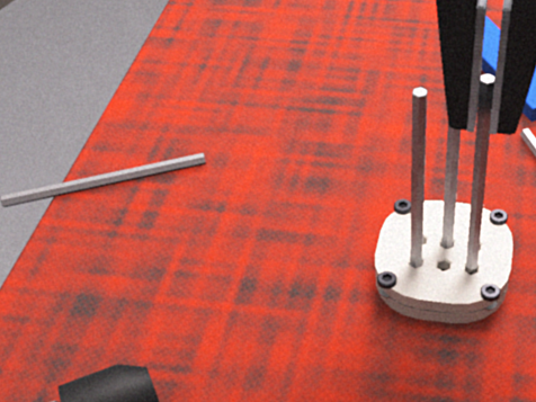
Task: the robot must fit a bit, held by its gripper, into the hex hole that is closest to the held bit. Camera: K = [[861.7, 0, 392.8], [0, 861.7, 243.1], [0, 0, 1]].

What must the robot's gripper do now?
It's lined up and straight, so push it straight in.

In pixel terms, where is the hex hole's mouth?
(471, 268)

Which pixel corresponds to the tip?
(471, 265)

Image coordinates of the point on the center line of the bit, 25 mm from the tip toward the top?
(476, 209)

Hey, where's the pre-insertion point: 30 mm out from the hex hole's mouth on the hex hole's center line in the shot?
(478, 199)

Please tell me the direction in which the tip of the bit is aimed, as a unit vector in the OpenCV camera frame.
[0.01, 0.68, 0.74]

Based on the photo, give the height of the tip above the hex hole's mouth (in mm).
1.1 mm

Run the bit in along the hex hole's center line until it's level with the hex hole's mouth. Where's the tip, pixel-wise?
(471, 267)
